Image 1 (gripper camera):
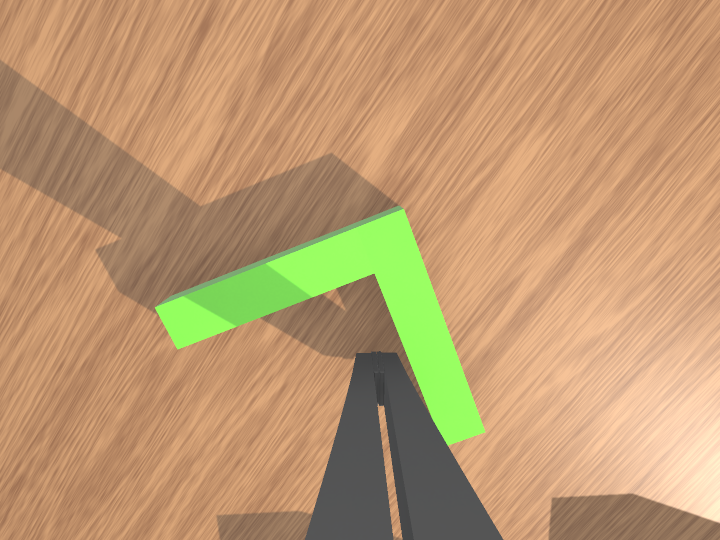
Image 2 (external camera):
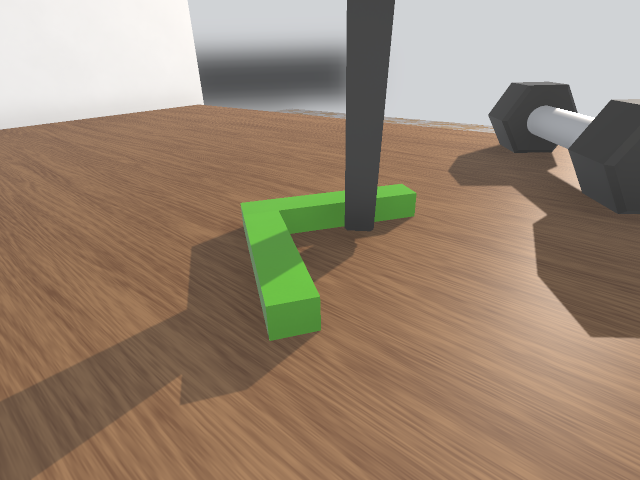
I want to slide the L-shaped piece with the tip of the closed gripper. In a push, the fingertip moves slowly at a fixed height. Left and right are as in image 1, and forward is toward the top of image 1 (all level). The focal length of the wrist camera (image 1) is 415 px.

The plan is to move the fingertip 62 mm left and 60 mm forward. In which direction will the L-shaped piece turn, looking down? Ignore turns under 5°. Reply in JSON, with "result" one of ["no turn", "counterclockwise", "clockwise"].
{"result": "clockwise"}
